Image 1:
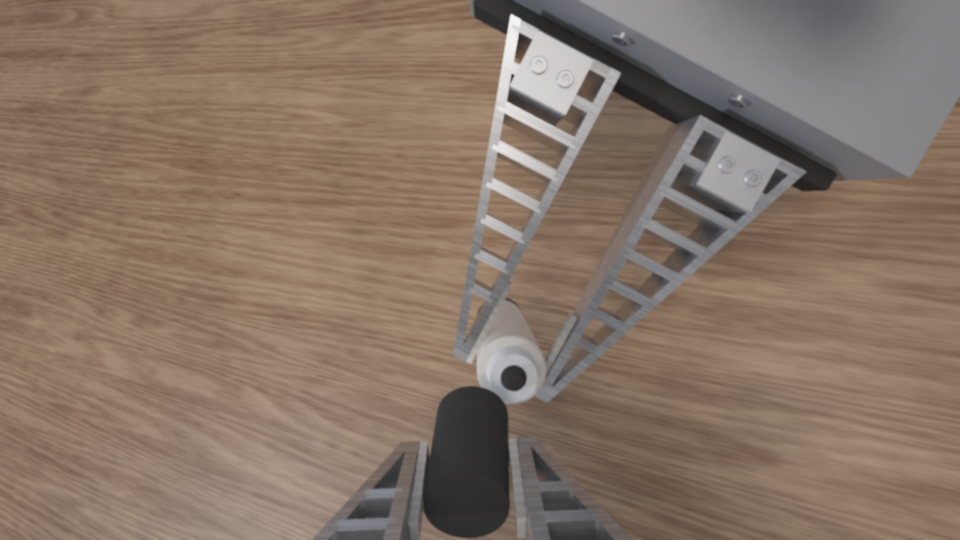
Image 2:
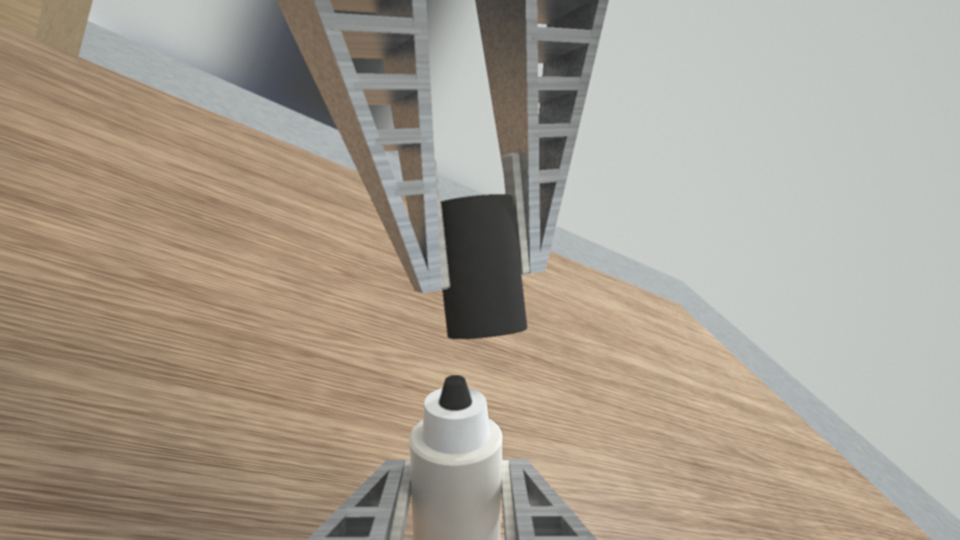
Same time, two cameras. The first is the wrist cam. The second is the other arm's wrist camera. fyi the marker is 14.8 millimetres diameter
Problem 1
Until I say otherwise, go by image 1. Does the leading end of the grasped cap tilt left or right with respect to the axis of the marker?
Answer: right

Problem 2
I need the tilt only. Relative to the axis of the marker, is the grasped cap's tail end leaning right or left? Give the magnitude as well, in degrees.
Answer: left, 4°

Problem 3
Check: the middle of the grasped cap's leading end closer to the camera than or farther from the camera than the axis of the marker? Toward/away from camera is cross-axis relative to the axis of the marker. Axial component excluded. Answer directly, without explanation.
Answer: farther

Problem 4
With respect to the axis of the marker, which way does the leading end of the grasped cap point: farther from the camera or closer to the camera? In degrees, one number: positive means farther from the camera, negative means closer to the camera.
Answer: -19

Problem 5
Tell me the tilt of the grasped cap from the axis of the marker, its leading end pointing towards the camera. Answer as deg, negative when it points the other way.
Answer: 19

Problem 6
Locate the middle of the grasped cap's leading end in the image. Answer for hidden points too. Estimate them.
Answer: (472, 414)

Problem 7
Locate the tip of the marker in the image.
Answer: (514, 383)

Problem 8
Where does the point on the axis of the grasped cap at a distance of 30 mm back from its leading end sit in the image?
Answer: (466, 505)

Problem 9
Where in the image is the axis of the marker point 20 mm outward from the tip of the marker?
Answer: (520, 407)

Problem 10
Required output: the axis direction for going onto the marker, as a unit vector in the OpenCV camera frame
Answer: [-0.01, -0.08, 1.00]

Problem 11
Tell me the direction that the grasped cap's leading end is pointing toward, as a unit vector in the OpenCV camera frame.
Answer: [0.03, -0.40, 0.91]

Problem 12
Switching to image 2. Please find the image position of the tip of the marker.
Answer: (455, 379)

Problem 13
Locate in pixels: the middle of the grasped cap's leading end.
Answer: (487, 333)

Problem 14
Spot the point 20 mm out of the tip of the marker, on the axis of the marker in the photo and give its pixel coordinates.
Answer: (454, 291)

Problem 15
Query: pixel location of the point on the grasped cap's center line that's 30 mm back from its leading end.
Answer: (472, 202)

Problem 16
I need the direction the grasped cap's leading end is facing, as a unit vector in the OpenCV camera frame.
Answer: [0.11, 0.99, -0.01]

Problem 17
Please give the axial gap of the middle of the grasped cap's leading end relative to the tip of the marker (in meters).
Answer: 0.0058 m

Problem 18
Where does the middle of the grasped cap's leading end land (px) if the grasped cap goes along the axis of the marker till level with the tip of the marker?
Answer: (487, 356)

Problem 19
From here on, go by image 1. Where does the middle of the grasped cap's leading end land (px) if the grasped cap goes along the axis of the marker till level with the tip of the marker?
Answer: (472, 407)

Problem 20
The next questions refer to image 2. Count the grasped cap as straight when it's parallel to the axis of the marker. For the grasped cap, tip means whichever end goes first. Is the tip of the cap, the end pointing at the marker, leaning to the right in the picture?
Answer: Yes

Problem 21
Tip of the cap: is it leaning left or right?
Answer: Right.
